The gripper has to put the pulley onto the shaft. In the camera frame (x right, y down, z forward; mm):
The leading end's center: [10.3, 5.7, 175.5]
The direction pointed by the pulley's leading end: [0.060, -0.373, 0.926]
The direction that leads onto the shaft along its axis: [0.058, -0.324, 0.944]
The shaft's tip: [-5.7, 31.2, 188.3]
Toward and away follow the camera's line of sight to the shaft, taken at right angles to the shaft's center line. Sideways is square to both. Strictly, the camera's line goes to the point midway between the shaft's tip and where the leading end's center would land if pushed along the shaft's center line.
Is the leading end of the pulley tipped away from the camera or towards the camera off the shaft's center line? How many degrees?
towards, 3°
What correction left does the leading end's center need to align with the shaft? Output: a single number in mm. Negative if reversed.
13
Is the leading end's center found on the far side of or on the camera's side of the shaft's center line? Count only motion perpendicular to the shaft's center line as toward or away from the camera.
camera's side
